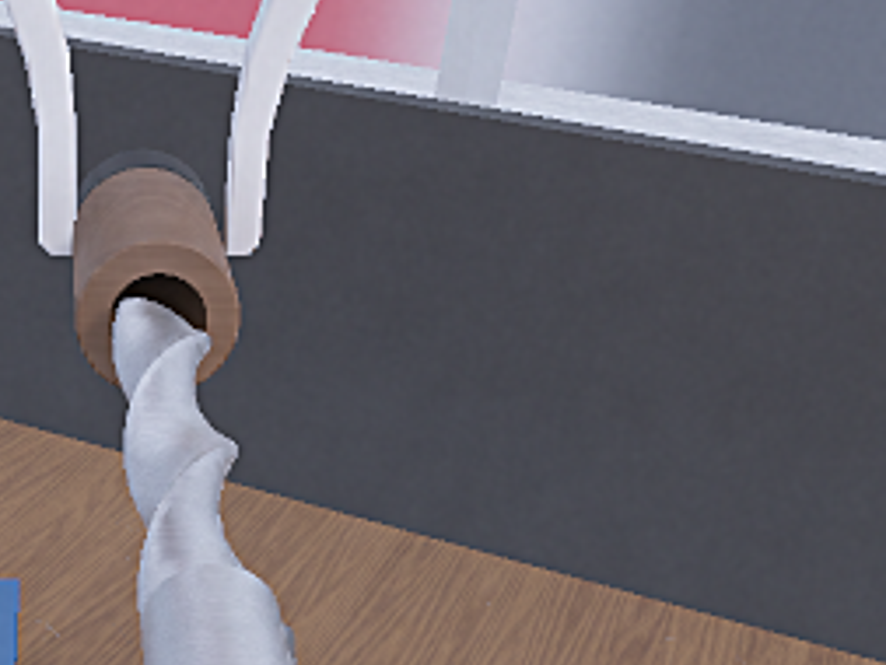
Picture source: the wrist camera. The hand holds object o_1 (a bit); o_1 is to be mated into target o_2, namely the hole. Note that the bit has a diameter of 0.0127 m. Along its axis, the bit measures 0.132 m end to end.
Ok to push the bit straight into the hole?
Yes. It's lined up and straight, so slide it straight in.
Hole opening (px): [158, 320]
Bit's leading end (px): [159, 328]
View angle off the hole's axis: 21.1 degrees
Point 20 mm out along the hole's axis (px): [168, 379]
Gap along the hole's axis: 2.7 mm
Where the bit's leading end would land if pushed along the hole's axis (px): [158, 320]
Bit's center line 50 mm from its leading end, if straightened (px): [189, 503]
